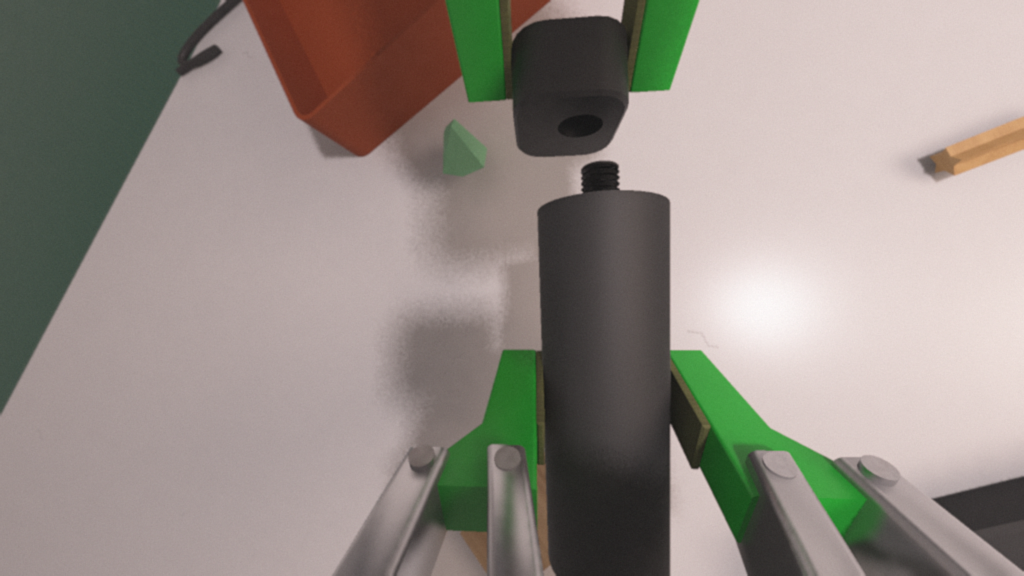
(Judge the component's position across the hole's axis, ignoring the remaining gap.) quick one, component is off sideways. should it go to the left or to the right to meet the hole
to the left

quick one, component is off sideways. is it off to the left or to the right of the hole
to the right

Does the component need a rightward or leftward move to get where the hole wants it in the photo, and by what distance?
Leftward, 4 mm

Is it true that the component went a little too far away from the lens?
Yes

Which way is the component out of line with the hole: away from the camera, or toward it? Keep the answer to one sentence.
It is out of line away from the camera.

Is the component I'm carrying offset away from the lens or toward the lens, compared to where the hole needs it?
It's offset away from the lens.
